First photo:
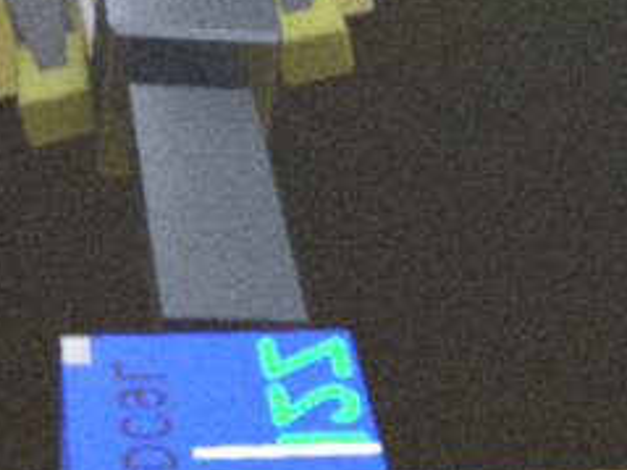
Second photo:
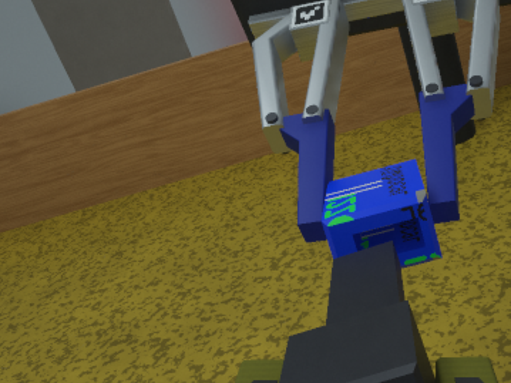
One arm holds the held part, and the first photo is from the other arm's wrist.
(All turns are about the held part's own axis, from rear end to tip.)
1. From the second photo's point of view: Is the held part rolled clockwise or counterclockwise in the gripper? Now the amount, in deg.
counterclockwise, 18.2 degrees
